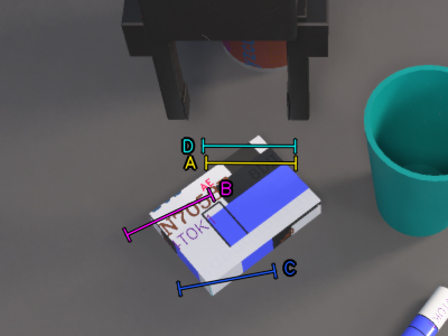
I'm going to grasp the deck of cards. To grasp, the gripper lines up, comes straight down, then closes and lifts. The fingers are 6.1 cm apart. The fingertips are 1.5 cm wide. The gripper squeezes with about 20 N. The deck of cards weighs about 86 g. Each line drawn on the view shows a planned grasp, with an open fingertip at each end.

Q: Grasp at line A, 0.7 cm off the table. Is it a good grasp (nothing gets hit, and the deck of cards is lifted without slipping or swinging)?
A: No.
